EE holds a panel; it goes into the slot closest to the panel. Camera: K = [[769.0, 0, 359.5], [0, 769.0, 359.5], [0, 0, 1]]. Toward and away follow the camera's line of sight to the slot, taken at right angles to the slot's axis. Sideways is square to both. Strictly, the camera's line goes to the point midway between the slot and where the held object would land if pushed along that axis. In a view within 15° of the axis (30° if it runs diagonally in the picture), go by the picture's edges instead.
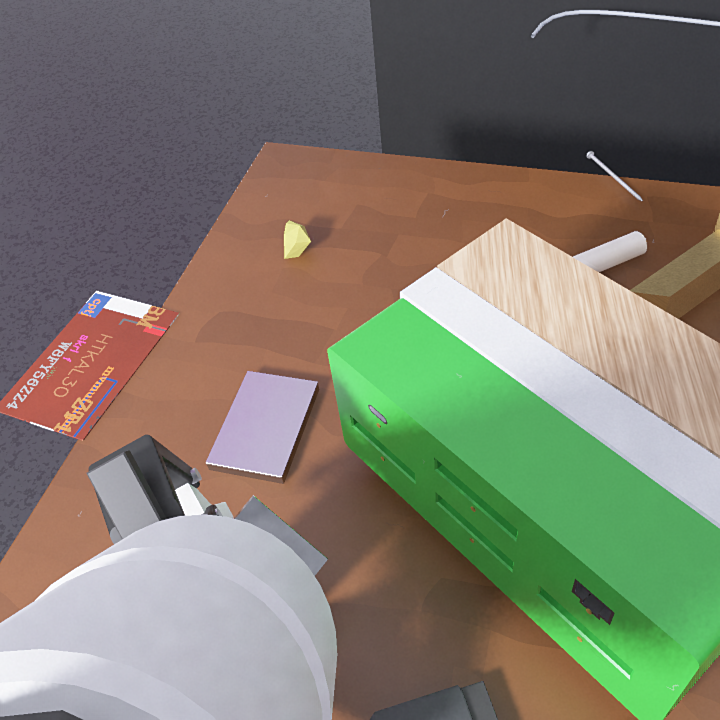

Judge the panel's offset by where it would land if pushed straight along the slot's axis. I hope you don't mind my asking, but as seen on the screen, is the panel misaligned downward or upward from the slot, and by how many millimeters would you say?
Downward, 2 mm
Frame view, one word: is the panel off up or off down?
down
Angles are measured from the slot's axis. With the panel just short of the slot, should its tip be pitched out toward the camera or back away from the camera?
Back away from the camera
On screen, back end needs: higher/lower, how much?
Higher, 13°
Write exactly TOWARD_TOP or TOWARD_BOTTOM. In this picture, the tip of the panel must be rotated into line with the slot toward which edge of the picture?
TOWARD_BOTTOM
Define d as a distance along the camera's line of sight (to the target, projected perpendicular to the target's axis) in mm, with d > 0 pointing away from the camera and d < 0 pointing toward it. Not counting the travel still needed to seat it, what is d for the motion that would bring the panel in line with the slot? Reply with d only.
-4
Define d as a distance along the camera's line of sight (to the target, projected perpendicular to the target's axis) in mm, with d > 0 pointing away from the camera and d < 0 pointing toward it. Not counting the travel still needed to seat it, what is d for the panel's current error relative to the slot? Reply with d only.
4
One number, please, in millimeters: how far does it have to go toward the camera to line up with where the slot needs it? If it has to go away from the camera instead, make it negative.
+4 mm
